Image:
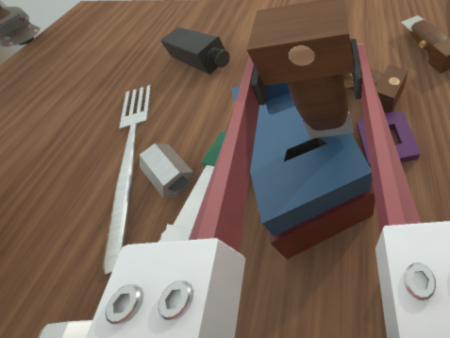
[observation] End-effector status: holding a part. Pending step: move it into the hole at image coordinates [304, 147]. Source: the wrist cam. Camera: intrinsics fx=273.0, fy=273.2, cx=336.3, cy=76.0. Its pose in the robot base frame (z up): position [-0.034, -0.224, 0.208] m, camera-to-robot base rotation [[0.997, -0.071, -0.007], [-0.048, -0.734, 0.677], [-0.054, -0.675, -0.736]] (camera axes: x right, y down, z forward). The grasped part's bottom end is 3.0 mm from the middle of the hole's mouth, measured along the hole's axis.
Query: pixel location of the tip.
(331, 131)
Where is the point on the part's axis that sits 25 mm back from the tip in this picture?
(321, 96)
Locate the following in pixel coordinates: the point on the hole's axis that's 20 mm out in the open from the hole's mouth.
(296, 123)
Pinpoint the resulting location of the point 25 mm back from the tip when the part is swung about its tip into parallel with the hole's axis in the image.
(327, 97)
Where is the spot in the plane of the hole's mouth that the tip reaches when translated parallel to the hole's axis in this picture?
(332, 134)
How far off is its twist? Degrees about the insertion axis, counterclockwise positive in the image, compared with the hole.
-20
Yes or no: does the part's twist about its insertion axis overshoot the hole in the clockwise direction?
Yes
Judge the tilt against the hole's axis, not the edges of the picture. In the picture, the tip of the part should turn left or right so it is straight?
left
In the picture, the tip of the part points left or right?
right
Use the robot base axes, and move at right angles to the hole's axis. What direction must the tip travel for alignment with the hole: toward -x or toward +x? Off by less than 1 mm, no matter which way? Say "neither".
-x
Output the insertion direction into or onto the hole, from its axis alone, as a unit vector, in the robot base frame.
[0.00, 0.00, -1.00]
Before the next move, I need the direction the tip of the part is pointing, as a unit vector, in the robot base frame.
[0.10, -0.03, -1.00]
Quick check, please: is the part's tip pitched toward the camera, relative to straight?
Yes
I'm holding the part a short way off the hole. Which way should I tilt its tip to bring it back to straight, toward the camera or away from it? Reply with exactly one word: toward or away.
away
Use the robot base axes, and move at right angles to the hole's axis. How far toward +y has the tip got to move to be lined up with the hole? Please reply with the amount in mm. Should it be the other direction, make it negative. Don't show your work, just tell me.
-6
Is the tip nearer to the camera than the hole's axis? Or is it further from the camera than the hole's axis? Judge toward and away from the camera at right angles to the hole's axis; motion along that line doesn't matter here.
Further
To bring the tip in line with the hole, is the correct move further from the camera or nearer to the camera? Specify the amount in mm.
3 mm nearer
